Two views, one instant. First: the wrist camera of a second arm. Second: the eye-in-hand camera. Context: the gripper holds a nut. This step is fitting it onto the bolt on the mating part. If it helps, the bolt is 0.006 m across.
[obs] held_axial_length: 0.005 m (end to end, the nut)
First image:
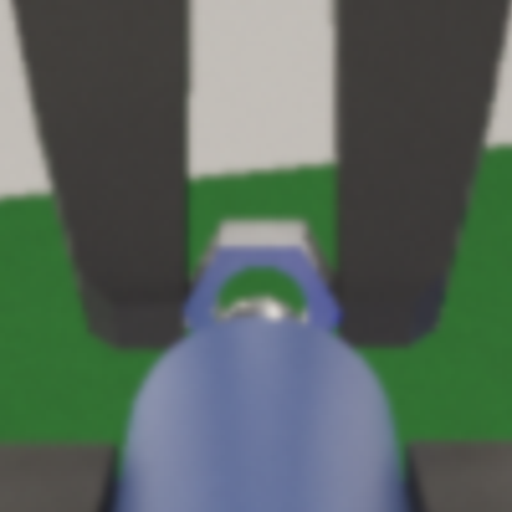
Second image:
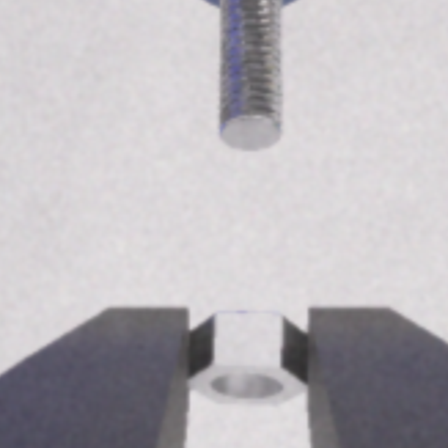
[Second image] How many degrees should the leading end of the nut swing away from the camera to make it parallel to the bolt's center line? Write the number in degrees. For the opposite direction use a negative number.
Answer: -1
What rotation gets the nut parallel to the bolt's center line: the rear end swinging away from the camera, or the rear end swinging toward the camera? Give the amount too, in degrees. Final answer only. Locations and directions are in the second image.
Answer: away, 1 degree
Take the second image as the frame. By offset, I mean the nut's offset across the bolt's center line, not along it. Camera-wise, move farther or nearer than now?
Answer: Nearer
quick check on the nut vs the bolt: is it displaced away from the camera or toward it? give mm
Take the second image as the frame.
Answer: away from the camera, 3 mm
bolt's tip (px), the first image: (260, 346)
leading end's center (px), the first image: (260, 311)
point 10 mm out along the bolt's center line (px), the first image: (260, 303)
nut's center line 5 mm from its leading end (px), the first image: (263, 291)
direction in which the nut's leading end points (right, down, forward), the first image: [-0.10, 0.40, -0.91]
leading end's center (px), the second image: (249, 332)
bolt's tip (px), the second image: (250, 135)
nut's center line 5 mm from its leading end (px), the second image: (246, 385)
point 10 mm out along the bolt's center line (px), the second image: (250, 234)
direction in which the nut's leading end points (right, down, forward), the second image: [0.06, -0.93, 0.35]
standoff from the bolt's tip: 18 mm
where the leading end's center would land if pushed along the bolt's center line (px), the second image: (250, 151)
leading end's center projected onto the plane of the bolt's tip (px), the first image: (261, 390)
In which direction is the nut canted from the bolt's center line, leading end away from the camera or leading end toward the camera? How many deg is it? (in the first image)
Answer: away, 1 degree
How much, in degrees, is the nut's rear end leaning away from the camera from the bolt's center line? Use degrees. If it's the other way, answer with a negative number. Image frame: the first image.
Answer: -1
